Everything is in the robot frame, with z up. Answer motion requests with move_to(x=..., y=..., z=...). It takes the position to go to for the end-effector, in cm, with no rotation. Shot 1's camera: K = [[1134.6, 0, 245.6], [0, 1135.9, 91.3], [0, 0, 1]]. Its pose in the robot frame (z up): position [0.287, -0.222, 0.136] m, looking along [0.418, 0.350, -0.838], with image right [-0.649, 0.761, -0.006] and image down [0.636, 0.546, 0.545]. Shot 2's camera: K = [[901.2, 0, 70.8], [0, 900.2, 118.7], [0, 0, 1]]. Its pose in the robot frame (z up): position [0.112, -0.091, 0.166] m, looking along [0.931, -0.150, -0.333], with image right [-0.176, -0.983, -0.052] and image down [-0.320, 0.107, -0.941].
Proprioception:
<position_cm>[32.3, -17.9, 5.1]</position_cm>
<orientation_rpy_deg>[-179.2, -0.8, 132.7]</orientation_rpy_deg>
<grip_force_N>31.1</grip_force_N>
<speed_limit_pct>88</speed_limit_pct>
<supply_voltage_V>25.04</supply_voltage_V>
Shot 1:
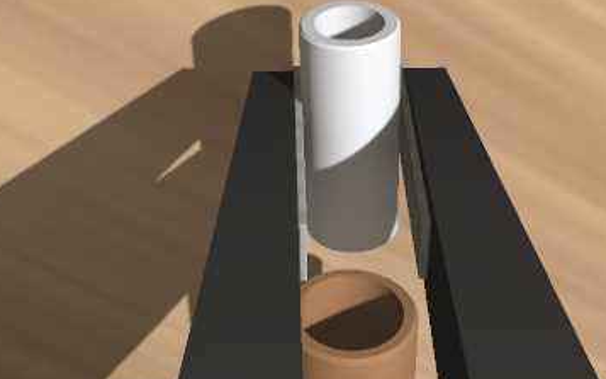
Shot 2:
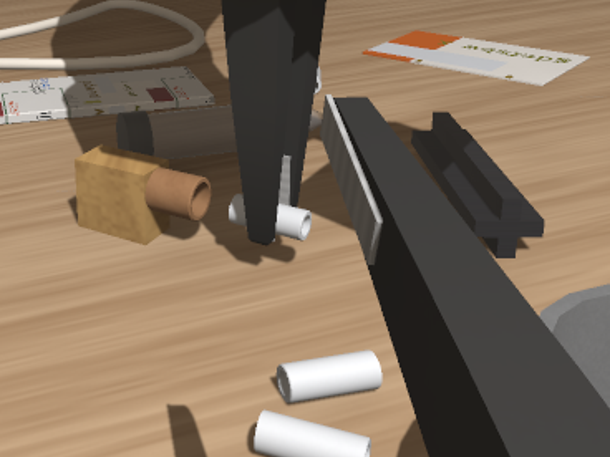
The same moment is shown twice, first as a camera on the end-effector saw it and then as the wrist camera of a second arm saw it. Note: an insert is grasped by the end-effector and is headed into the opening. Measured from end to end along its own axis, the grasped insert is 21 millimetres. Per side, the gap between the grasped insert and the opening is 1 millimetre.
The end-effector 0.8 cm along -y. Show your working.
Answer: Now at [32.3, -17.9, 5.1]
Move by [0.0, -0.8, 0.0]
x: 32.3 + 0.0 = 32.3
y: -17.9 - 0.8 = -18.7
z: 5.1 + 0.0 = 5.1
Final answer: move_to(x=32.3, y=-18.7, z=5.1)
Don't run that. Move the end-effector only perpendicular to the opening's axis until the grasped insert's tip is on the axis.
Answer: move_to(x=32.3, y=-17.9, z=5.1)
